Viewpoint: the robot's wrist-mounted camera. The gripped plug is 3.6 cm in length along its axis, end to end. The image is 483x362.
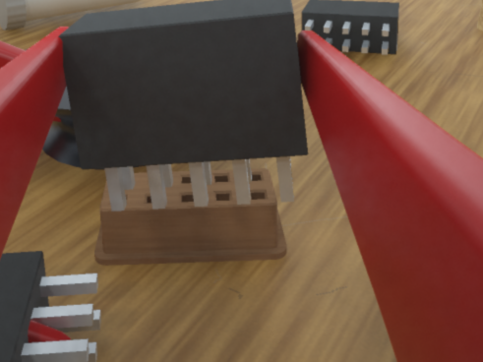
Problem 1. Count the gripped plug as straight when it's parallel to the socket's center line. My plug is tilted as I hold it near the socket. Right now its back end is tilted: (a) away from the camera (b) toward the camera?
a
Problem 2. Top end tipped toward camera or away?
away
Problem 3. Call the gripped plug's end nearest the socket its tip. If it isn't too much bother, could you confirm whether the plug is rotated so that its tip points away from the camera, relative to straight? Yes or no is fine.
No
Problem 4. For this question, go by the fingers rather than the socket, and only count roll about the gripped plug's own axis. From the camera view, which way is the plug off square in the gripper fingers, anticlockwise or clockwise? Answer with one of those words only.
clockwise
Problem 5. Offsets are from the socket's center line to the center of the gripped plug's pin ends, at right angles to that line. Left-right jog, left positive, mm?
3.3 mm
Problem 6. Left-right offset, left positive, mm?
-3.3 mm
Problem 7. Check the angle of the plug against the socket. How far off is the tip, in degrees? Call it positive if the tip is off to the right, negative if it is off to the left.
+5°
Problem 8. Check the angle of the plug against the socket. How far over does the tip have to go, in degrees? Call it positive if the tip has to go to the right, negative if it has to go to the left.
-5°
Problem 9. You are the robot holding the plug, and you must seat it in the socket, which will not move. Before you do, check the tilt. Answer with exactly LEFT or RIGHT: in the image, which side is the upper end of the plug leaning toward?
LEFT
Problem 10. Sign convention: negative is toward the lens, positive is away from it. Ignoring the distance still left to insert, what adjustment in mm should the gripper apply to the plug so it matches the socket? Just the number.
23.4
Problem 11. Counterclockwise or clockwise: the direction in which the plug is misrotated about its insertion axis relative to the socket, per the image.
clockwise
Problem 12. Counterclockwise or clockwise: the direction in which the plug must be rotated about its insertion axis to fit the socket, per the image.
counterclockwise
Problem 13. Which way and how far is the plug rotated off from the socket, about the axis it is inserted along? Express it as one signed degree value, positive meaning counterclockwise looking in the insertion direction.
-7°
